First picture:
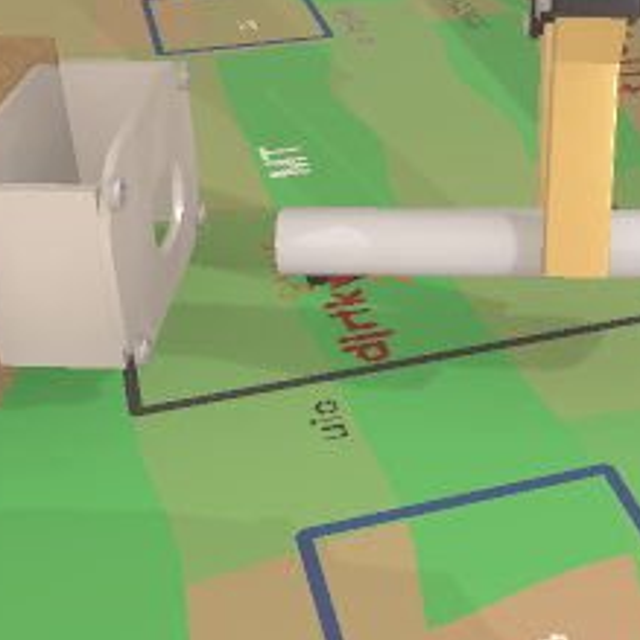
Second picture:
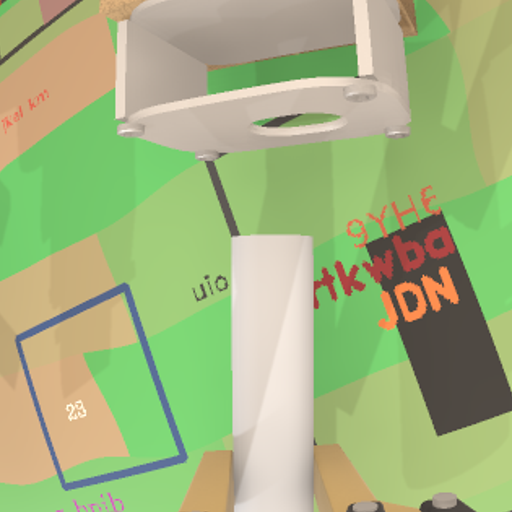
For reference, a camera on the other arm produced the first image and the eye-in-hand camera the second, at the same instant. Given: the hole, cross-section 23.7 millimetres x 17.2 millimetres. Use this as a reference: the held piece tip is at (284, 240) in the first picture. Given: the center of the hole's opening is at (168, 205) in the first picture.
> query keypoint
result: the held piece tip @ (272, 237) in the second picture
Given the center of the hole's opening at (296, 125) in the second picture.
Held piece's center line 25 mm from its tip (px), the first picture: (398, 241)

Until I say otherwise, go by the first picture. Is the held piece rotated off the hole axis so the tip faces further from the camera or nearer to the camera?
Further

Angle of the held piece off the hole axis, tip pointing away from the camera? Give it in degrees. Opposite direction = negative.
2

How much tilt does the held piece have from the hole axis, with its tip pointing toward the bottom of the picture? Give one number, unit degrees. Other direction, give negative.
1
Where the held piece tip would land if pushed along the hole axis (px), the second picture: (268, 132)
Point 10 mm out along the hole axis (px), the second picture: (298, 164)
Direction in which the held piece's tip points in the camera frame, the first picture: [-1.00, -0.01, 0.05]
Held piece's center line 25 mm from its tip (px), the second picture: (272, 336)
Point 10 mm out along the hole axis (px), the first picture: (212, 206)
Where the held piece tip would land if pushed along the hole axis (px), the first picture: (160, 237)

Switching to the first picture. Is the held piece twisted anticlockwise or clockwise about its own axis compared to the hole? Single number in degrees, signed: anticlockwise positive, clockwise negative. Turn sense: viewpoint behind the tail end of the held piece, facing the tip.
-25

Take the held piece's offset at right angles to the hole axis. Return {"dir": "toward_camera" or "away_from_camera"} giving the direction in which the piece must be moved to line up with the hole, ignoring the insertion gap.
{"dir": "away_from_camera"}
